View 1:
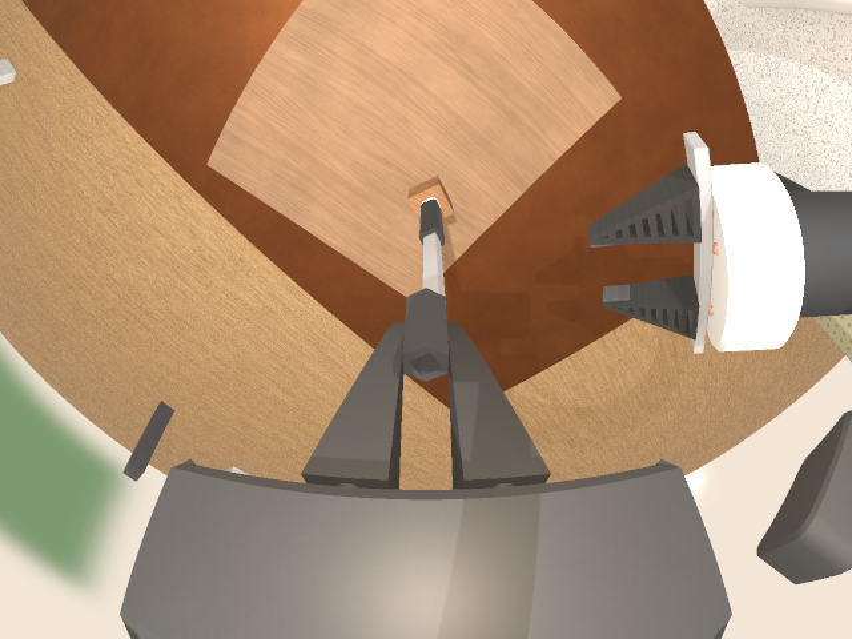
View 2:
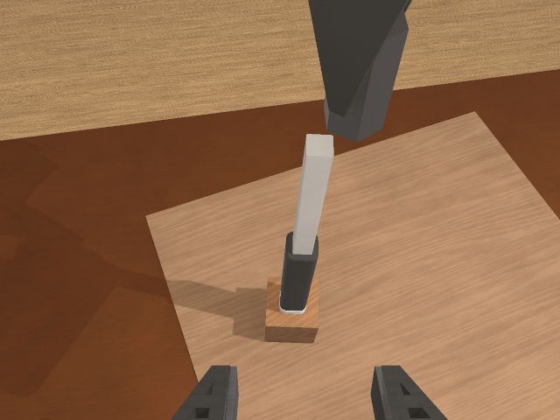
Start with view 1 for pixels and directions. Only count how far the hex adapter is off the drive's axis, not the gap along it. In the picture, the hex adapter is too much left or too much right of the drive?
Too much left
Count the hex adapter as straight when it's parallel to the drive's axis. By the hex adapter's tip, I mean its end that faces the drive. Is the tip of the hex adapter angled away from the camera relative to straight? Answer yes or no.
no
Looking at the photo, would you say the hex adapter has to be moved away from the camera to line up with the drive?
Yes
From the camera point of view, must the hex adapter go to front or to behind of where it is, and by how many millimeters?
To behind, 8.1 mm
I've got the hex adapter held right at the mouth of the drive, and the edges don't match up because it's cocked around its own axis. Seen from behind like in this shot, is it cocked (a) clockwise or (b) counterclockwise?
b
